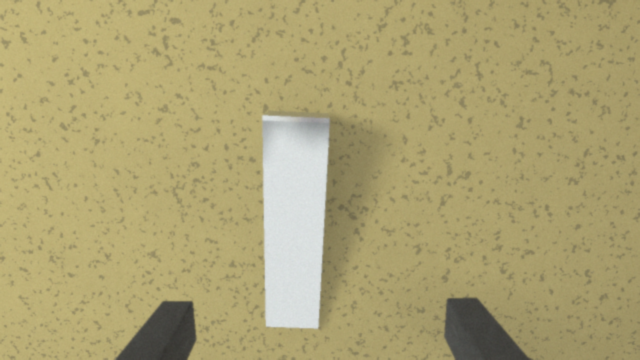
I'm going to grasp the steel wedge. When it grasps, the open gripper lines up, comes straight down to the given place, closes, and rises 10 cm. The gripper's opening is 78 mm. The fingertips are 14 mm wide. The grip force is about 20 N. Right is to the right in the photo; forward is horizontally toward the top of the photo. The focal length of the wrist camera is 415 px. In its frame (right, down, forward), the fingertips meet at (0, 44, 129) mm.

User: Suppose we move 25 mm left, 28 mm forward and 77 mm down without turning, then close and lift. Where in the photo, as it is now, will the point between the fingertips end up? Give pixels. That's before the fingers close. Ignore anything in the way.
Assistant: (267, 175)

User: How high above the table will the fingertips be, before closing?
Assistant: 8 mm

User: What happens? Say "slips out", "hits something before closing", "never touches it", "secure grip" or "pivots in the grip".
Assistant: secure grip
